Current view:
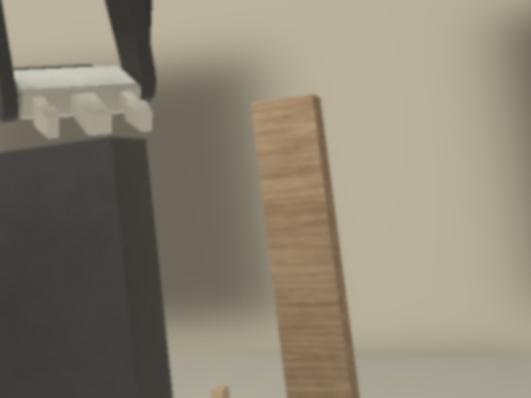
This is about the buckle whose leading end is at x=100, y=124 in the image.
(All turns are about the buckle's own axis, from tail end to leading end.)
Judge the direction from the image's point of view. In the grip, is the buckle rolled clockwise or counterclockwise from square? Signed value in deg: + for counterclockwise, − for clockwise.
-5

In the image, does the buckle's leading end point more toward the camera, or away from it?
toward
